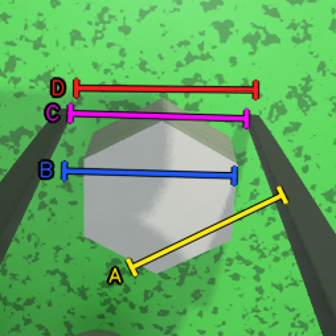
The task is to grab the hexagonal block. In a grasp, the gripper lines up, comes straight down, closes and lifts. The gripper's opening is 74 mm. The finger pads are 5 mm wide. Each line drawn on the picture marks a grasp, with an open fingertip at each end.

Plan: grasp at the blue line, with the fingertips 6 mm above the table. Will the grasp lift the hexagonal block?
Yes.
